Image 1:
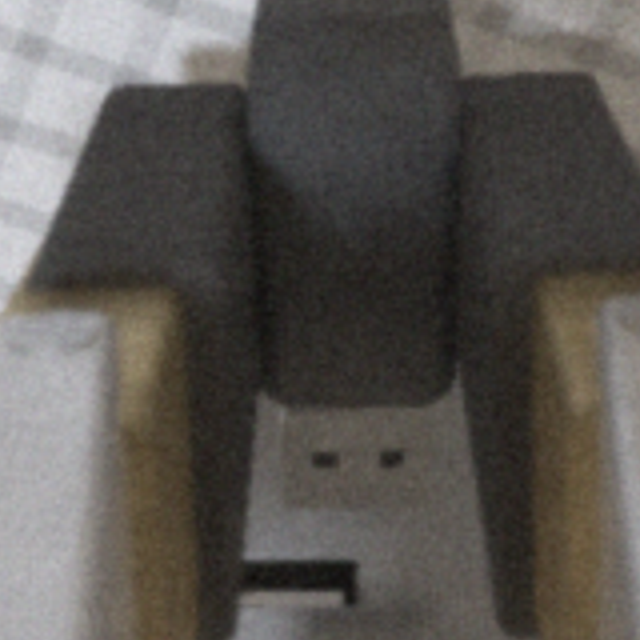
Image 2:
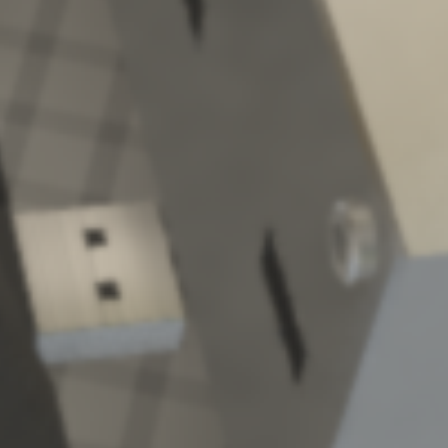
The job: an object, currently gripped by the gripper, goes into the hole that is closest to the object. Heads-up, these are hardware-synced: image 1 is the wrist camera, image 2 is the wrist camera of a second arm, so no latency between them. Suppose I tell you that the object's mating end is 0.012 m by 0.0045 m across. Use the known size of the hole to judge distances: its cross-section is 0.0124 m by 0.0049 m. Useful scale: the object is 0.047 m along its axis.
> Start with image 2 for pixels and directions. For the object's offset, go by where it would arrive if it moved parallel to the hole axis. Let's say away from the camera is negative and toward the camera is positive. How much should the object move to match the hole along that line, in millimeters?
+6.0 mm
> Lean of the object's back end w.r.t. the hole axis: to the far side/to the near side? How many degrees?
0°
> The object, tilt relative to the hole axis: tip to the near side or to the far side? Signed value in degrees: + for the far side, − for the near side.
0
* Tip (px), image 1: [358, 490]
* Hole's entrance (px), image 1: [283, 583]
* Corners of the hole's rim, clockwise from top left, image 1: [210, 561], [359, 560], [358, 607], [205, 607]
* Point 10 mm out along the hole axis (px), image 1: [277, 494]
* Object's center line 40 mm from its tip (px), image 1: [353, 77]
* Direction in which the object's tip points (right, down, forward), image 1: [0.01, 0.86, 0.50]
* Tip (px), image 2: [169, 274]
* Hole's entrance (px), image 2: [283, 306]
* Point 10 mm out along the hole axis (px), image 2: [158, 321]
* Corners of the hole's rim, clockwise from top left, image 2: [269, 224], [307, 354], [297, 389], [260, 260]
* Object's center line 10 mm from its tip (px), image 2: [45, 287]
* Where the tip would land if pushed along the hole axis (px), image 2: [258, 263]
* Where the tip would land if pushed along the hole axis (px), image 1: [360, 555]
